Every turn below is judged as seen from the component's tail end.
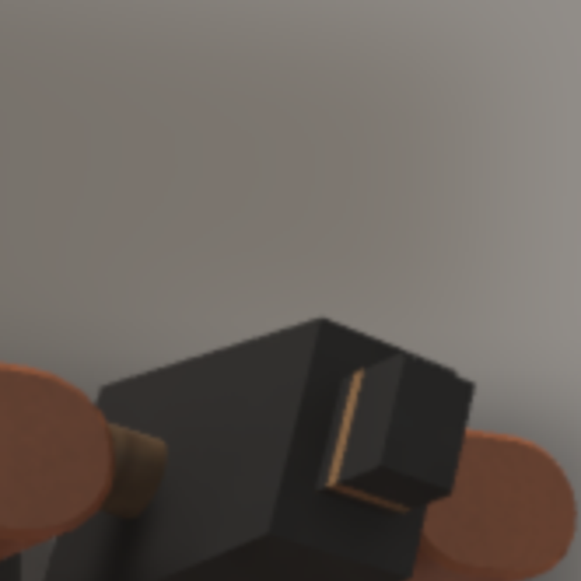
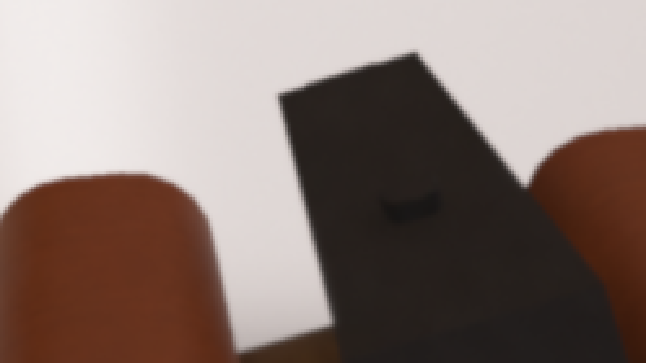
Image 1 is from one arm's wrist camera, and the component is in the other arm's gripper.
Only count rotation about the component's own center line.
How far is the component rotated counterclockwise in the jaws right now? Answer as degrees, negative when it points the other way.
12.9
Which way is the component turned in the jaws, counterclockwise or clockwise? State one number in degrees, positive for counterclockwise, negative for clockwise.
12.9
